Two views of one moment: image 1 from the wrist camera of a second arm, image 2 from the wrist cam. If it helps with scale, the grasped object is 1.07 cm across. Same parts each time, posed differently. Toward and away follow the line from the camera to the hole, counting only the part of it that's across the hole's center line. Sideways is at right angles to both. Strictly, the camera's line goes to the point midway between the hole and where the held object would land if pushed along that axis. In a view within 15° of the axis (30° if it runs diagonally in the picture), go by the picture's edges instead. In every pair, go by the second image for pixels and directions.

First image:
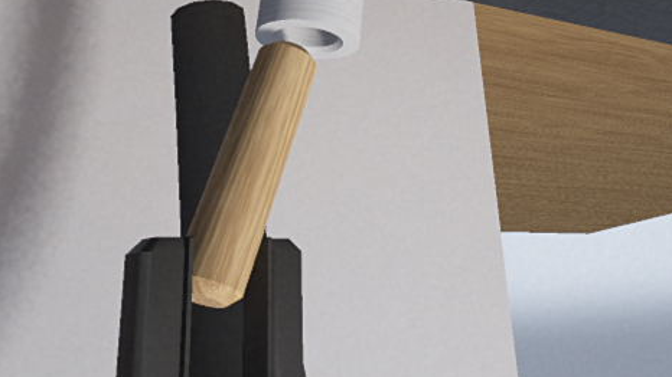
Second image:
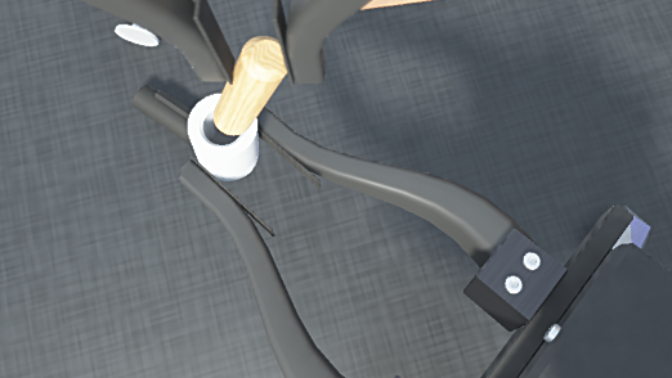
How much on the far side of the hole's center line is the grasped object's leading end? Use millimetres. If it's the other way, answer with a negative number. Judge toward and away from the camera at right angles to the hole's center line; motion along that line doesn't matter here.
0.3

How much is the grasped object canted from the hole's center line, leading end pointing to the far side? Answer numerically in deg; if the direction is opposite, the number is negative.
4

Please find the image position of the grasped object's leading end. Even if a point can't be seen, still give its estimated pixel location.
[231, 118]

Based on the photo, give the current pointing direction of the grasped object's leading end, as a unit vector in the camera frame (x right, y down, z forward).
[-0.32, 0.33, 0.89]

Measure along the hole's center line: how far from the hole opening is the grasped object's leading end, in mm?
2.8 mm

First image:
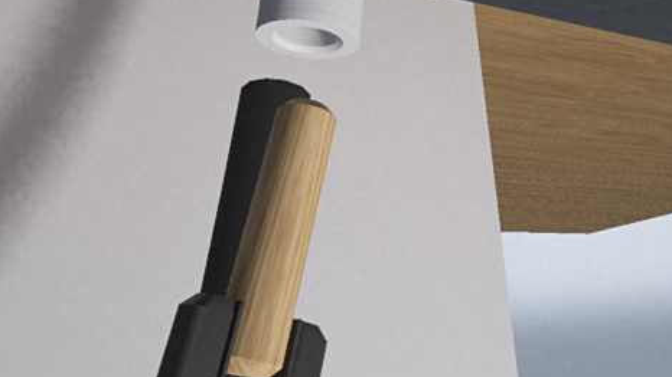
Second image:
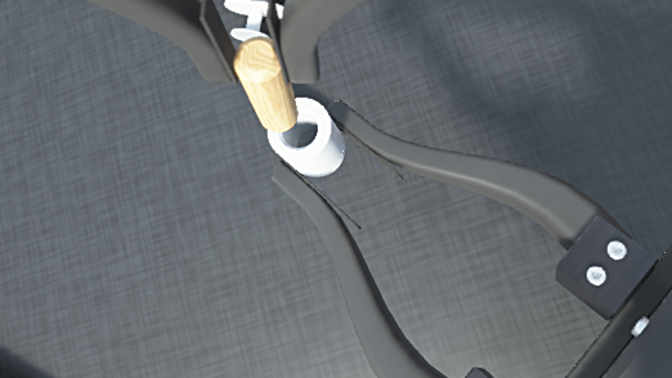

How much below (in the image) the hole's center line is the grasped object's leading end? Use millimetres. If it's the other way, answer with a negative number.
-0.7

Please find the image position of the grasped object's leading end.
[279, 115]

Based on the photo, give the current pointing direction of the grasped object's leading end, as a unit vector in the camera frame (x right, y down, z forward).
[0.03, 0.30, 0.95]

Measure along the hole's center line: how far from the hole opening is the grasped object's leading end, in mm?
11.7 mm

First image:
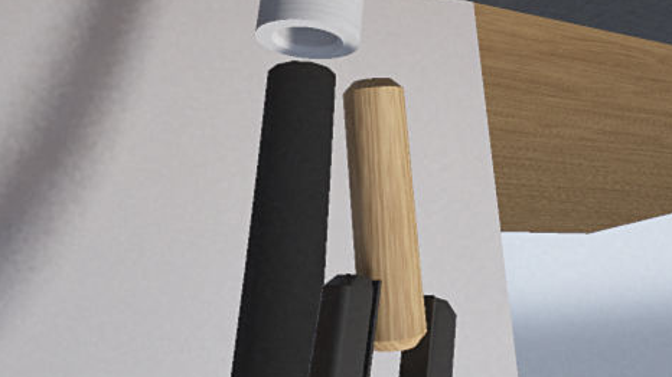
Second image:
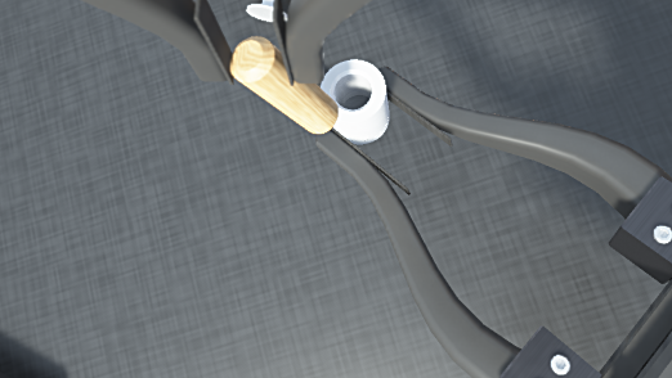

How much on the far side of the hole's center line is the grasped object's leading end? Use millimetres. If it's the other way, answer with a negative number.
-6.9

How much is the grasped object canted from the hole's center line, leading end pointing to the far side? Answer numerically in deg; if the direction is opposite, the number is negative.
-6

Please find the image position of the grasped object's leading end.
[322, 116]

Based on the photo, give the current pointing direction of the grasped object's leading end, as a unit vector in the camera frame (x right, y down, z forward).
[0.36, 0.31, 0.88]

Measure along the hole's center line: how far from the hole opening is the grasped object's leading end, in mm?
7.6 mm

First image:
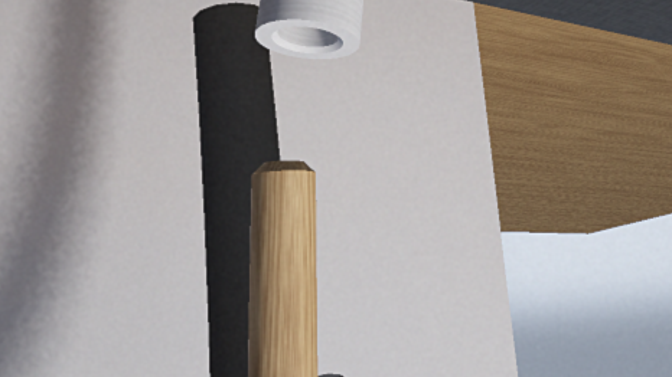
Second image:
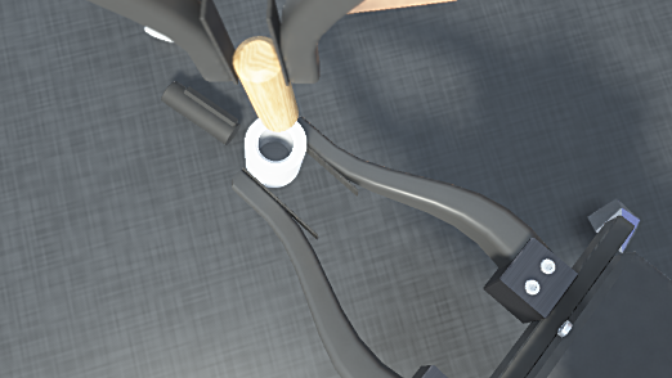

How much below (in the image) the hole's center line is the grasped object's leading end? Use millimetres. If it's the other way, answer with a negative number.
-2.3

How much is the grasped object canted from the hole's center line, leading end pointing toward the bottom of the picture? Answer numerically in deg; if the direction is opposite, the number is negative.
0

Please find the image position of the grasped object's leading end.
[279, 115]

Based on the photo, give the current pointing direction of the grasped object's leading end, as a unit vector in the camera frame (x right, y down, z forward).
[0.03, 0.30, 0.95]

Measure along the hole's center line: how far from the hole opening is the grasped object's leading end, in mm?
22.0 mm

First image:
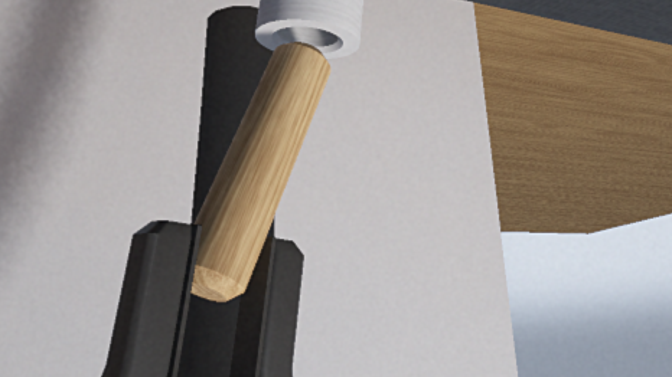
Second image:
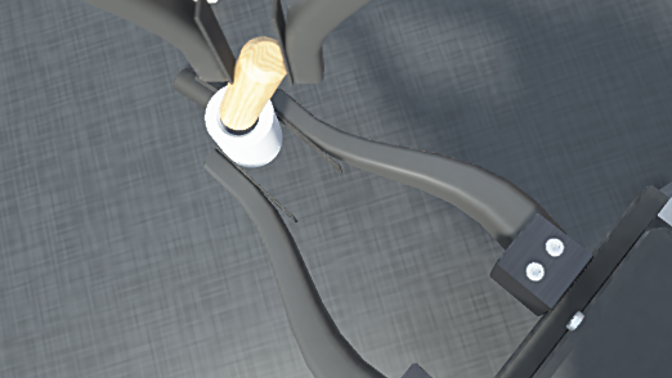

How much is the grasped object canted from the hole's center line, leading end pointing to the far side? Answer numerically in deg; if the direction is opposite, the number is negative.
10

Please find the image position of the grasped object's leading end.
[237, 112]

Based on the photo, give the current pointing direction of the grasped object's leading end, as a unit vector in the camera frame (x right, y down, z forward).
[-0.28, 0.28, 0.92]

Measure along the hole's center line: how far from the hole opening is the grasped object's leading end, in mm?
2.6 mm
